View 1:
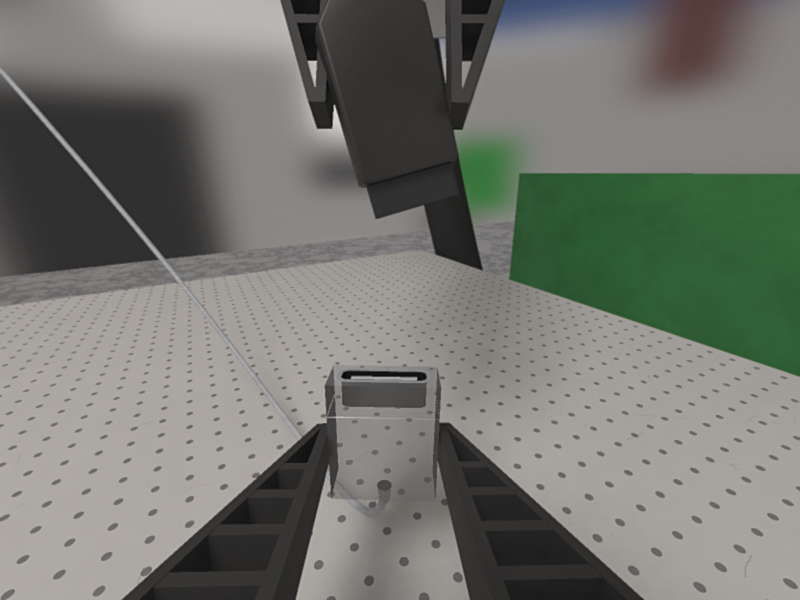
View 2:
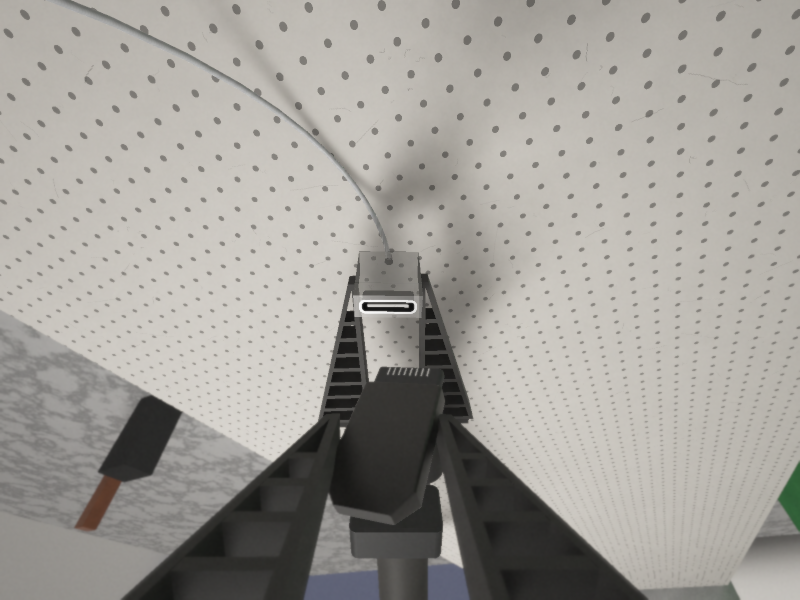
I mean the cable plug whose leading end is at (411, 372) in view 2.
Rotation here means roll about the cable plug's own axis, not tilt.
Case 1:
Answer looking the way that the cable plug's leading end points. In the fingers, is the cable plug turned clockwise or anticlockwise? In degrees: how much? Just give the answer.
15° anticlockwise
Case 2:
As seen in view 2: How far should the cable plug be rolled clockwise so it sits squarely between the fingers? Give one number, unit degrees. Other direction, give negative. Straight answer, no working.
15
